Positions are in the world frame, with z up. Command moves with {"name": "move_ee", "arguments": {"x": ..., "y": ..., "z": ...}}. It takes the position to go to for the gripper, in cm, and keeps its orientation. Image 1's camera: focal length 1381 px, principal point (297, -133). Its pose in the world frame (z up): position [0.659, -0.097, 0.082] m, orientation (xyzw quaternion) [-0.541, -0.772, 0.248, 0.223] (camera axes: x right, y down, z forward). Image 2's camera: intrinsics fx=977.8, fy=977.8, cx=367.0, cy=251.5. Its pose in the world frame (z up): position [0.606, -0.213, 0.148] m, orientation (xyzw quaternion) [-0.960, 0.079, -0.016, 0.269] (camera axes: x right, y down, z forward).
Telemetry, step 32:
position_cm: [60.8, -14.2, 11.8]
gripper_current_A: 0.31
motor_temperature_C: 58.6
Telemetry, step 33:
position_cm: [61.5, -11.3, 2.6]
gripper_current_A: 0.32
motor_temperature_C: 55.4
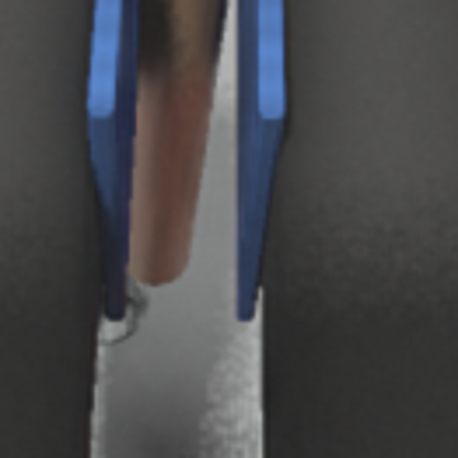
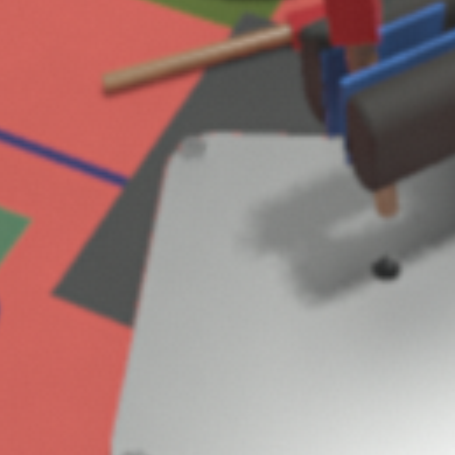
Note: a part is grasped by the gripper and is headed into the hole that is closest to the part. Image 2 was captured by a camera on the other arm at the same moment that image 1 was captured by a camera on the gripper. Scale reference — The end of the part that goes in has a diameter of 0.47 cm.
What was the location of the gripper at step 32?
[60.8, -14.2, 11.8]
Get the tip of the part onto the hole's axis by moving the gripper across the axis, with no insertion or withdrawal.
{"name": "move_ee", "arguments": {"x": 61.4, "y": -11.7, "z": 2.6}}
